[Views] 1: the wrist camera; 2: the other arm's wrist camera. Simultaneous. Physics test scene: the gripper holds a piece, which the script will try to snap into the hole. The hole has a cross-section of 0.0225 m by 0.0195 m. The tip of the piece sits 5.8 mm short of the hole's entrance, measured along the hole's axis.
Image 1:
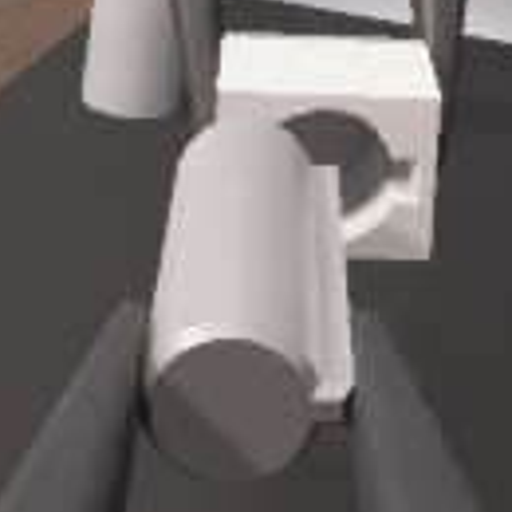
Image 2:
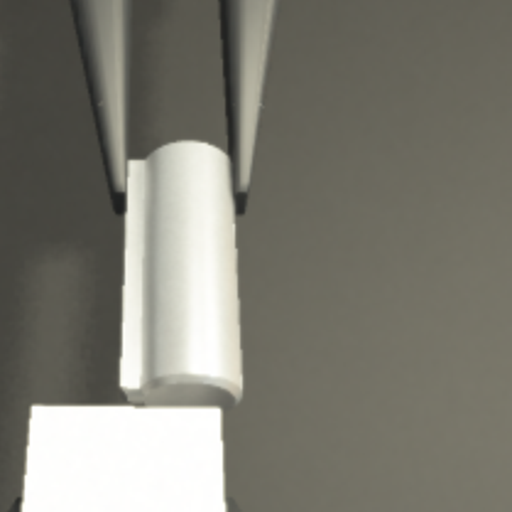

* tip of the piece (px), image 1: [246, 178]
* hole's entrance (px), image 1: [325, 176]
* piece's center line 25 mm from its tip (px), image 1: [239, 270]
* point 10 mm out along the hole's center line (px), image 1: [327, 209]
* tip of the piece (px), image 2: [189, 401]
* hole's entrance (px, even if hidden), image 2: [127, 435]
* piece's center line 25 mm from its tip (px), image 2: [188, 280]
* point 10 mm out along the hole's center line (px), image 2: [128, 383]
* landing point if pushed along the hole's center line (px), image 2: [190, 432]
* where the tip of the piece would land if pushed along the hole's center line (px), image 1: [247, 160]
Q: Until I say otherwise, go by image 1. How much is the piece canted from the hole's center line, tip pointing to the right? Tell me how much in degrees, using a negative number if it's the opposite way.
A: 0.3
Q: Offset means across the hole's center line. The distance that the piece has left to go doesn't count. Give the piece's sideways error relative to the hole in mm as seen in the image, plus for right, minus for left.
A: -11 mm
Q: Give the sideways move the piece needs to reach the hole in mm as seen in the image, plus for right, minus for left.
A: +11 mm
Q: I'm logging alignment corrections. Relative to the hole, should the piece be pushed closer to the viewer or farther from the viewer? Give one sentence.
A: It should be pushed farther from the viewer.
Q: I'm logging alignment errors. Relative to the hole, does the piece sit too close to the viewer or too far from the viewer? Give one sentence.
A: It sits too close to the viewer.
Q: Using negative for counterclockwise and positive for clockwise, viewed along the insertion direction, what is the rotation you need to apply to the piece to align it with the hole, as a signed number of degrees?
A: +3.1°
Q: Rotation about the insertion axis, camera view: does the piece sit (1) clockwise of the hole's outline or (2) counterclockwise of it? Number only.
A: 2
